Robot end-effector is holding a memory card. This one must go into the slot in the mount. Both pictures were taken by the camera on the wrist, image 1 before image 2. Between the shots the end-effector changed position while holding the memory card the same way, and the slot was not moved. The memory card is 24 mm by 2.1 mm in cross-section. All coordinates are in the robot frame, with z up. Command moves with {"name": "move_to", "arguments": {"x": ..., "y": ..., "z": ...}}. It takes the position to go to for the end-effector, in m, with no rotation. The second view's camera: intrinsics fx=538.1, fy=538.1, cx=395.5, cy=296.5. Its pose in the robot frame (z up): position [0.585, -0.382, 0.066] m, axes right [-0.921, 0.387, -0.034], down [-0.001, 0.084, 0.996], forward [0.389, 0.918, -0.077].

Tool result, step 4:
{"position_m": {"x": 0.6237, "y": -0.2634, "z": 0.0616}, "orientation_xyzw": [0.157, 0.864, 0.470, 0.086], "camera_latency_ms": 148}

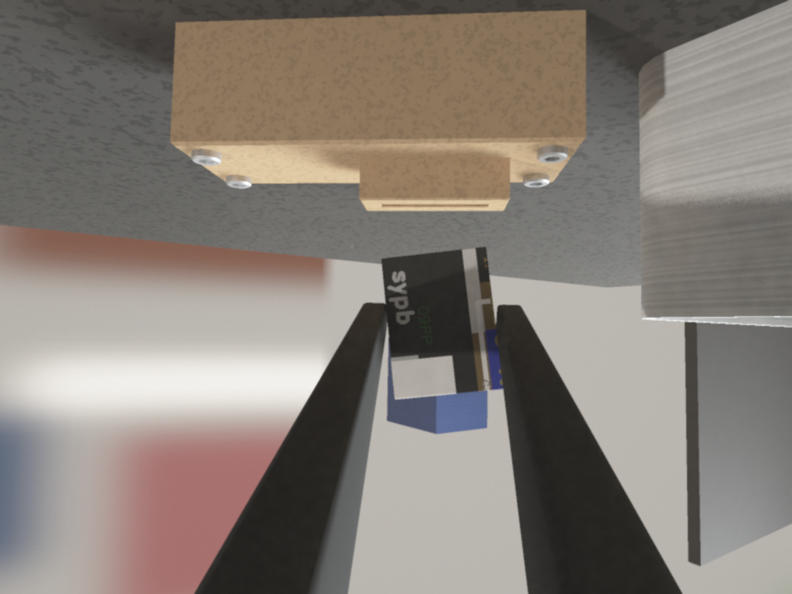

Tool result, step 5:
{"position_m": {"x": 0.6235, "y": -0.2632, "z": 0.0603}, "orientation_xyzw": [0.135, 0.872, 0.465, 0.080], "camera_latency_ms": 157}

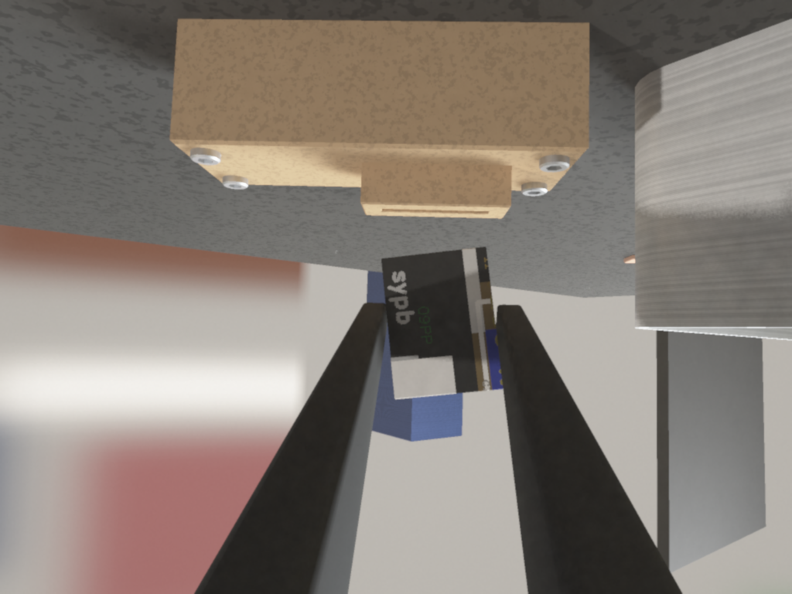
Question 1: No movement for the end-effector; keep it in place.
{"name": "move_to", "arguments": {"x": 0.6235, "y": -0.2632, "z": 0.0603}}
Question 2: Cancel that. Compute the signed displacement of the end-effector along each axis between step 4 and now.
{"x": -0.0002, "y": 0.0002, "z": -0.0013}
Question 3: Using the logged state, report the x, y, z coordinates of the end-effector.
{"x": 0.6235, "y": -0.2632, "z": 0.0603}
